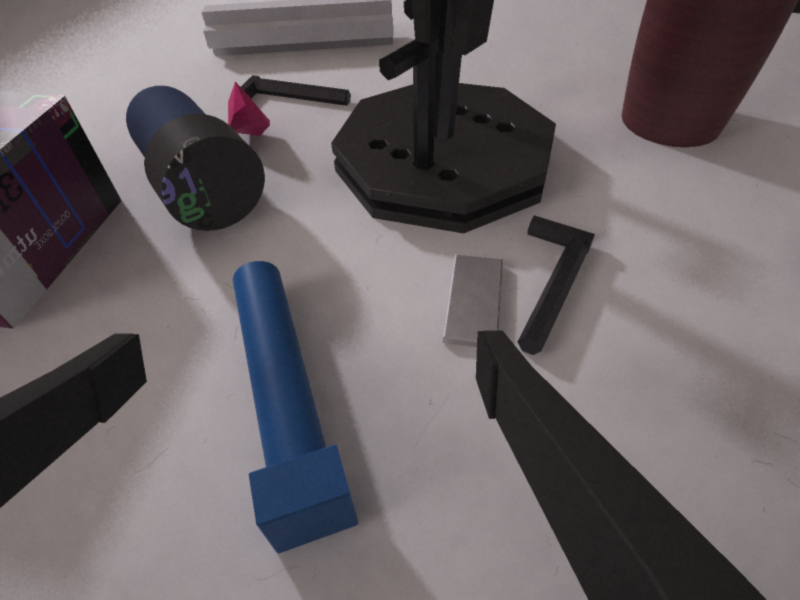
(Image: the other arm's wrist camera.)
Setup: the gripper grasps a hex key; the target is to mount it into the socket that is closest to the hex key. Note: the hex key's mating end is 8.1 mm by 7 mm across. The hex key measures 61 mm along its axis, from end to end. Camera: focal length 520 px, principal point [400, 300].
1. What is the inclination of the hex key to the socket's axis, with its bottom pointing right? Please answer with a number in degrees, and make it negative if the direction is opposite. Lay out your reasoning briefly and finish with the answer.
Bottom at [442, 135]
30 mm back along its center line: [449, 56]
If it were straight, that would be at [445, 56]
The difference has a component of 4.3 px right
At about 2.98 px/mm, that's 4.3 / 2.98 = 1.4 mm
Its top leans asin(1.4 / 30) = 3° that way, so its bottom points left
Answer: -3
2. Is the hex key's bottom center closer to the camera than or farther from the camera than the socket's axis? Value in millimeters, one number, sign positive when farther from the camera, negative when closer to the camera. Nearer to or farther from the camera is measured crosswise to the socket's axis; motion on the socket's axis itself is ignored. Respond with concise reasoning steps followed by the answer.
Bottom at [442, 135], socket at [448, 174]
Gap along the axis ≈ 16.3 mm
Pushed straight in, it lands at [441, 171]
Its miss has a component of 2.2 px farther from the camera
Scale that way ≈ 1.47 px/mm
Offset = 2.2 / 1.47 = 1.5 mm
Answer: +1.5
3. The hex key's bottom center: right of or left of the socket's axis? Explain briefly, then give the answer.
Bottom at [442, 135], socket at [448, 174]
Gap along the axis ≈ 16.3 mm
Pushed straight in, it lands at [441, 171]
Its miss has a component of 6.7 px left
Scale that way ≈ 2.49 px/mm
Offset = 6.7 / 2.49 = 2.7 mm
Answer: Left
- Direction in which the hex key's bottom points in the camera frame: [-0.02, 0.65, 0.76]
